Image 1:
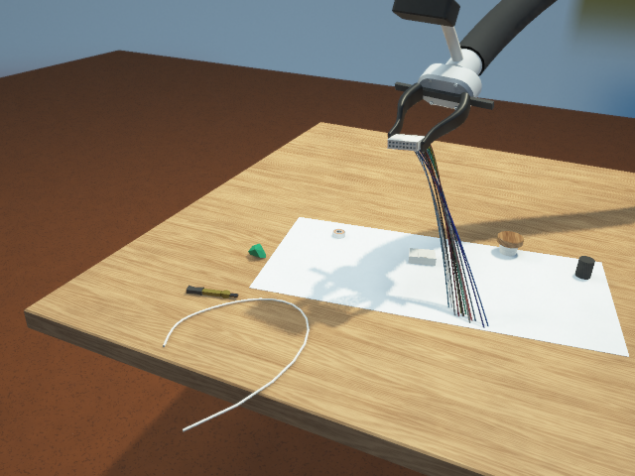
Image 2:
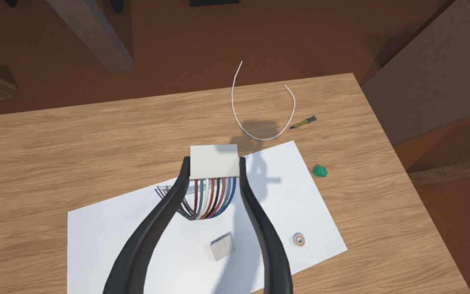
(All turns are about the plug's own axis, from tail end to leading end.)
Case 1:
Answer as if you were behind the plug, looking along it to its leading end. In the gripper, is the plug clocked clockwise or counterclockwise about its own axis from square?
clockwise

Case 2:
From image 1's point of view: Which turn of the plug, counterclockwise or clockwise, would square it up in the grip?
clockwise

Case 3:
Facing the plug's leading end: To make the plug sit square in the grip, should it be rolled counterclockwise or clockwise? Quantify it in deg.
clockwise, 7°

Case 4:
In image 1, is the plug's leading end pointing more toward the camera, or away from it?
toward
